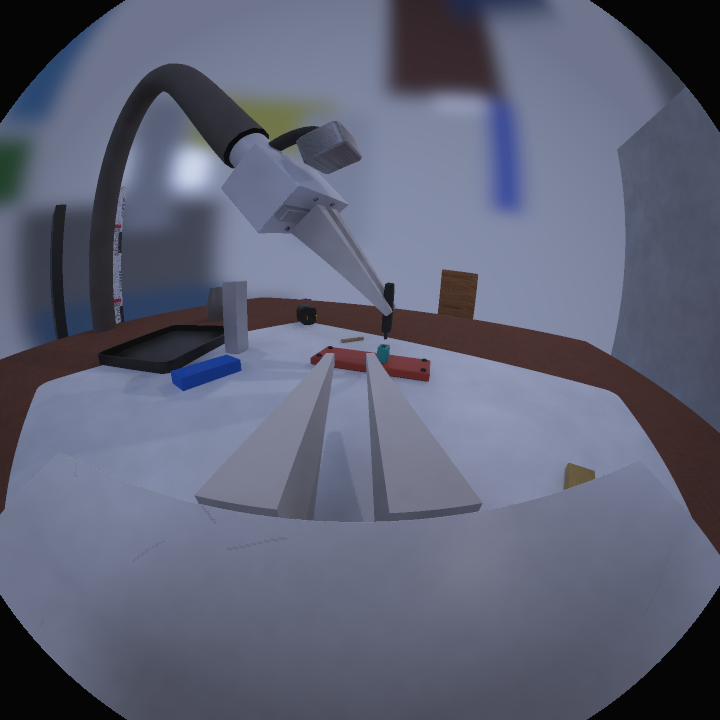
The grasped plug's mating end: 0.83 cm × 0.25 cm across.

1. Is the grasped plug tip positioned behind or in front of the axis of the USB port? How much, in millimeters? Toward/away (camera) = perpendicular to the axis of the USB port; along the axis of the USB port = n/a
Unclear from this view: somewhere between 7.0 mm in front and 7.0 mm behind. I'd look again from closer, or from another side.
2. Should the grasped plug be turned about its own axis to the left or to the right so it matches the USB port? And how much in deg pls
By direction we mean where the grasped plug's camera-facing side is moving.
Can't tell exactly from this view: somewhere between 37° left and 11° right. I'd look again from closer, or from another side.
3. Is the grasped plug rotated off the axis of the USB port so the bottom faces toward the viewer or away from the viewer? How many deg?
Away, 7°
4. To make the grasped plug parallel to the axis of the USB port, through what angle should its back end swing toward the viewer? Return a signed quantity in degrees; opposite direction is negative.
-7
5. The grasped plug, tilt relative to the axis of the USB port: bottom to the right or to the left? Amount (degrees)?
0°
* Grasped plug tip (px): (385, 338)
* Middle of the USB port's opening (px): (384, 346)
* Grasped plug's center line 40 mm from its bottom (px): (389, 291)
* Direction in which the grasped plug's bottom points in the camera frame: [-0.03, 0.90, 0.43]
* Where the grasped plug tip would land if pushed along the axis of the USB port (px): (385, 345)
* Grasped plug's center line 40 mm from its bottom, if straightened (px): (389, 290)
